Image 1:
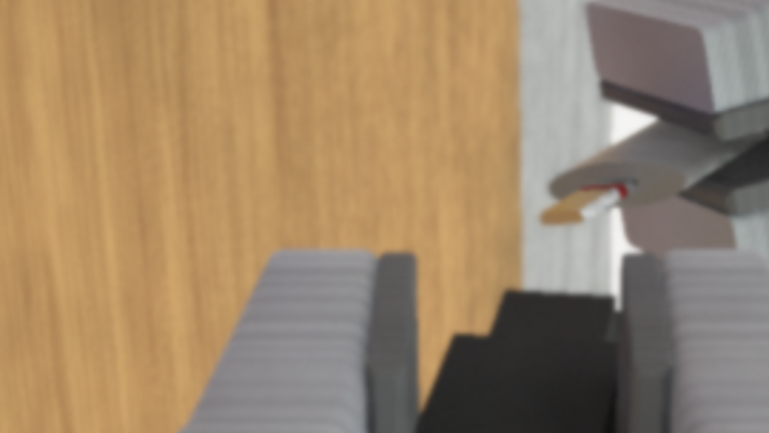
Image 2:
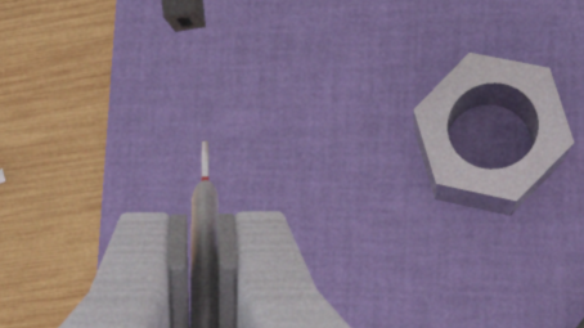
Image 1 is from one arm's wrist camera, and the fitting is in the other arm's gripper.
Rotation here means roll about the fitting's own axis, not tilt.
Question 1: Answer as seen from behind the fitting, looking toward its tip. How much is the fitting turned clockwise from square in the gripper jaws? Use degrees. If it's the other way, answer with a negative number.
+1
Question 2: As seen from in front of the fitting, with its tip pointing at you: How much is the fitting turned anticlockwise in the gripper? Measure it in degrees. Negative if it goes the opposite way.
+1
